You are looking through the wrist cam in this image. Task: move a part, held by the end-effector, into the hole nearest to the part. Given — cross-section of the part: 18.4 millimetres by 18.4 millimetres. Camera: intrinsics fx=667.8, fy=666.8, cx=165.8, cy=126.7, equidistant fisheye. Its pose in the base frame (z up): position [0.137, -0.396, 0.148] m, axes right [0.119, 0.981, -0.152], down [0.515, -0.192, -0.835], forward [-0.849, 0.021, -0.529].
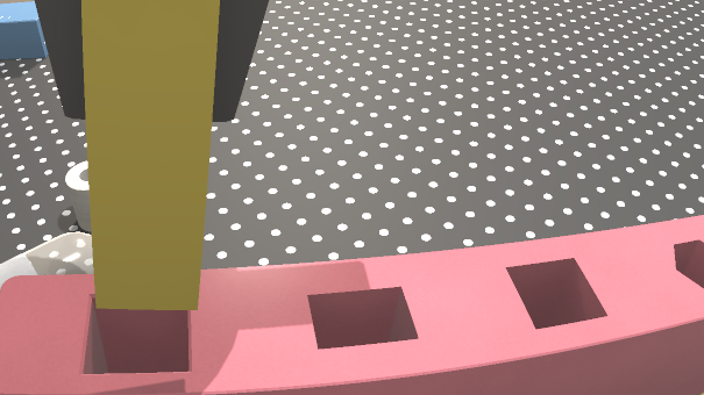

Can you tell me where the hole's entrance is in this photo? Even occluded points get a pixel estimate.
(137, 331)

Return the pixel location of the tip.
(147, 276)

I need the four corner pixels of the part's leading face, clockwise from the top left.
(105, 245), (192, 246), (195, 310), (98, 308)

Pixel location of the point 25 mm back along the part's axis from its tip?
(148, 170)

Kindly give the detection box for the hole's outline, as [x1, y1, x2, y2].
[82, 292, 188, 372]

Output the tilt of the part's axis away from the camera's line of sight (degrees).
46

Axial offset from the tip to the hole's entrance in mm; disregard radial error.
14.6 mm

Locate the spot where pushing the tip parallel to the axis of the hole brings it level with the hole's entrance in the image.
(154, 325)

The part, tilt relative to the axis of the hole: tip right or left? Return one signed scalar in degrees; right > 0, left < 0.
-6

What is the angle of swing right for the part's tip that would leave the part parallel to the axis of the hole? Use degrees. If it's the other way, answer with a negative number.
6

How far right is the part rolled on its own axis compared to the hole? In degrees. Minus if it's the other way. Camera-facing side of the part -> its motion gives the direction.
1

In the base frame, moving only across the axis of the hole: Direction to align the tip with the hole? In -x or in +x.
+x

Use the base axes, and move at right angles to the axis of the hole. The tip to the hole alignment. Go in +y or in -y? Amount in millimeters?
3.6 mm -y

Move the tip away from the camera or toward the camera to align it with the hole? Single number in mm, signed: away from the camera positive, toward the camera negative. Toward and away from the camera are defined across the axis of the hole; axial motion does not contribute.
-1.0

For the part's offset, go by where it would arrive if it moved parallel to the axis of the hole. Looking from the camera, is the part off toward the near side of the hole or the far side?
Far side

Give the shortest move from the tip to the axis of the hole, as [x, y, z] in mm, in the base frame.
[1.0, -3.6, 0.3]

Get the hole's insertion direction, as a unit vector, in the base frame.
[-0.01, -0.08, -1.00]

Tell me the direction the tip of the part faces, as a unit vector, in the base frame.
[0.00, -0.18, -0.98]
